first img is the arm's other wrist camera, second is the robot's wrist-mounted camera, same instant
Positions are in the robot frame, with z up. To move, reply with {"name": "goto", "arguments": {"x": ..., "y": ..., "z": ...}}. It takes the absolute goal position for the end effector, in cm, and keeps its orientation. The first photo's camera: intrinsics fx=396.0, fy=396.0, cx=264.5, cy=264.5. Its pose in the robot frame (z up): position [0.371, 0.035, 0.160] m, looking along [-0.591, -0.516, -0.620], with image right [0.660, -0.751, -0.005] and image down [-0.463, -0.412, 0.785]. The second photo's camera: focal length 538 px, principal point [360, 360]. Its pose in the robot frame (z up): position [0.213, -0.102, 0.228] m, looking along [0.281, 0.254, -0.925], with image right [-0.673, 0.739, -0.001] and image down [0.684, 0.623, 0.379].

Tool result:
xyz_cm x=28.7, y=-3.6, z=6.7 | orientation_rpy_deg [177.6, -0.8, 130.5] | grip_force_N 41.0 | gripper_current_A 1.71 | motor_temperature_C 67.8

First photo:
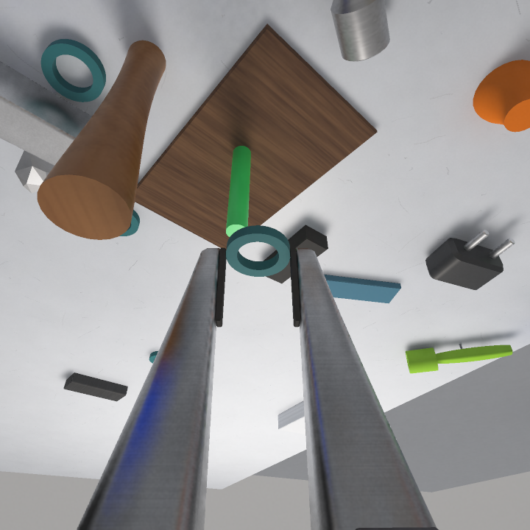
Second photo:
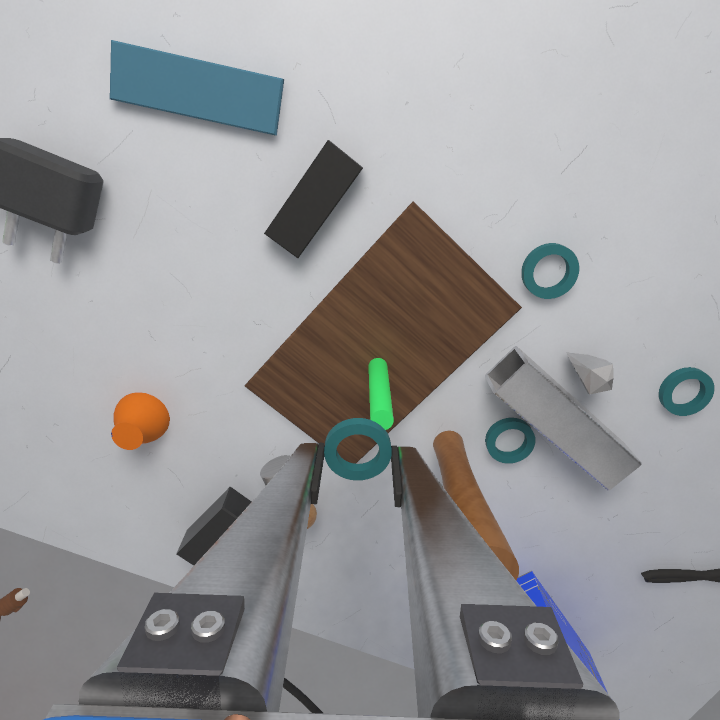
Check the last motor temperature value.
67.8 C

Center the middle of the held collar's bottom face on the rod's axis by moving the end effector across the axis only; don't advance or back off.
{"name": "goto", "arguments": {"x": 27.8, "y": -3.2, "z": 6.7}}

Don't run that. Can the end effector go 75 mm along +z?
{"name": "goto", "arguments": {"x": 28.7, "y": -3.6, "z": 14.2}}
